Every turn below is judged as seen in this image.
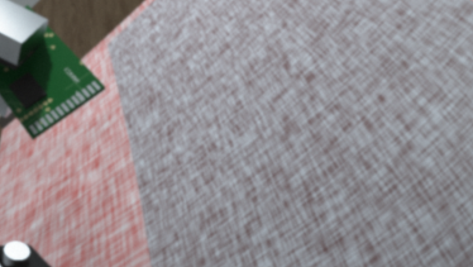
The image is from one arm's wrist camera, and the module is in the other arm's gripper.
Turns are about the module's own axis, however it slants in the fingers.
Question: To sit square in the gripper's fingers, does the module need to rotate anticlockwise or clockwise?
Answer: clockwise
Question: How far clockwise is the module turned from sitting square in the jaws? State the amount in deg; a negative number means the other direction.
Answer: -31.6
